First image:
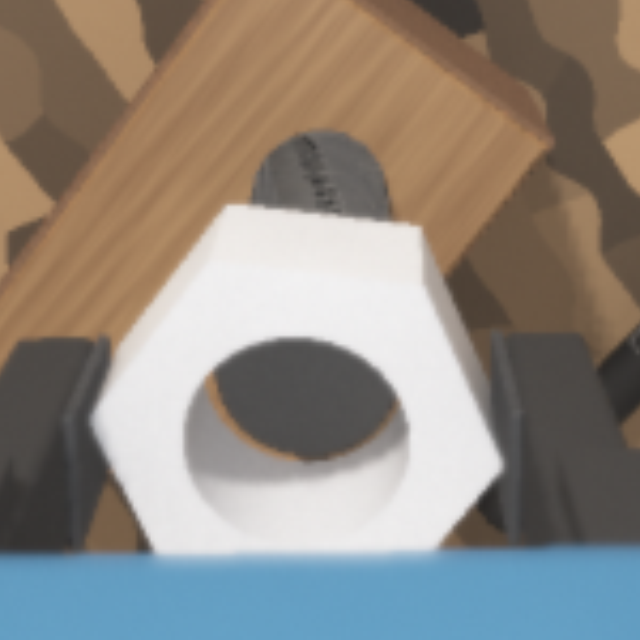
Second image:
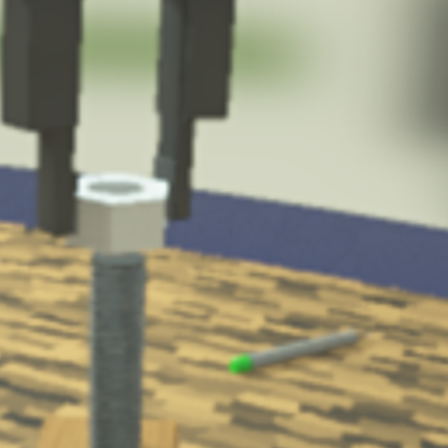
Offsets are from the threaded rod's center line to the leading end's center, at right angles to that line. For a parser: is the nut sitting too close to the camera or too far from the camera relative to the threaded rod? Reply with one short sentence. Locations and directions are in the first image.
It is too close to the camera.
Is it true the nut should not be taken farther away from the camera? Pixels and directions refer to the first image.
No
